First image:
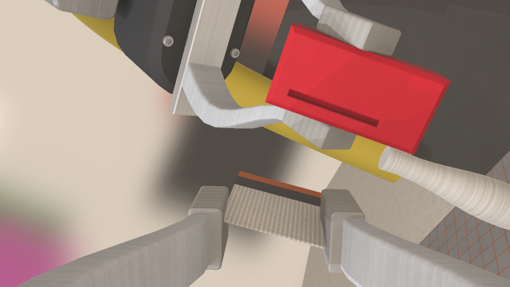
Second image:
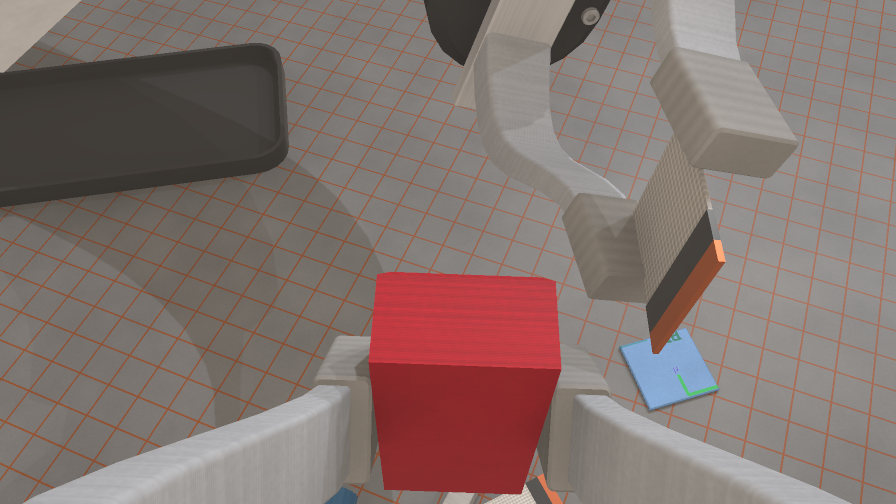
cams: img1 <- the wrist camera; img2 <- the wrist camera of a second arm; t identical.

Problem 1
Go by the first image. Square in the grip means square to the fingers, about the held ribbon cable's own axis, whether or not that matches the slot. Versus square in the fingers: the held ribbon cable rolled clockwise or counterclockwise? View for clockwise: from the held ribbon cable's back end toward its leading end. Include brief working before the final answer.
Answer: Across its leading end, its midline runs from (240,172) to (322,194)
Square in the fingers, that would run from (239,180) to (324,186)
So it's rolled about 12° clockwise
Answer: Clockwise
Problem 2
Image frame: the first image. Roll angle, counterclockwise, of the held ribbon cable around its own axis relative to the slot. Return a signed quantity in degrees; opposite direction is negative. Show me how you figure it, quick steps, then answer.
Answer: Across its leading end, its midline runs from (240,172) to (322,194)
Matched to the slot, that would run from (240,169) to (321,198)
So it's rolled about 5° counterclockwise
Answer: +5
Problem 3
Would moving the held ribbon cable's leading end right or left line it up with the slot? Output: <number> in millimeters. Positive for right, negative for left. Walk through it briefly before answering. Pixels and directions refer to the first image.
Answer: Leading end at (281,183), slot at (333,108)
Gap along the axis ≈ 2.8 mm
Pushed straight in, it lands at (281,180)
Its miss has a component of 47.0 px left
Scale that way ≈ 3.02 px/mm
Offset = 47.0 / 3.02 = 15.6 mm
Answer: +15.6
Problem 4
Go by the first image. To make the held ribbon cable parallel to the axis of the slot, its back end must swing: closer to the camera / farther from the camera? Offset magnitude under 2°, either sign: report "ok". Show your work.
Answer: If it were straight, the held ribbon cable would be seen about 25° from end-on
It's seen about 25° from end-on
Its back end leans 25 - 25 = 0°
Answer: ok
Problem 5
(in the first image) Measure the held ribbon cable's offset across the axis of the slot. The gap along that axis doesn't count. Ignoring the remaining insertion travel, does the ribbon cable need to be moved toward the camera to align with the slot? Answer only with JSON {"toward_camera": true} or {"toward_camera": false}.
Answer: {"toward_camera": true}
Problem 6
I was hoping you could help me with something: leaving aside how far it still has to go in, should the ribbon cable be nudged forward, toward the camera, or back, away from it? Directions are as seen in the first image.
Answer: forward
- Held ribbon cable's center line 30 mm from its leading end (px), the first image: (272,228)
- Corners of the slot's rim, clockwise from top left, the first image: (290,89), (379,121), (377,127), (287,95)
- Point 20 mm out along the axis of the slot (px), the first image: (336,126)
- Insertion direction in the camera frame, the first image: [0.13, -0.33, 0.93]
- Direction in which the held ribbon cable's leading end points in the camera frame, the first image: [0.13, -0.33, 0.93]
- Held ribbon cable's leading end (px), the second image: (685,312)
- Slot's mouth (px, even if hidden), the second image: (501,341)
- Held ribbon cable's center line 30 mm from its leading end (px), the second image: (660,175)
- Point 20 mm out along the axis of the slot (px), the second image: (499,246)
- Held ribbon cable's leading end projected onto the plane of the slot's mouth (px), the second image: (688,326)
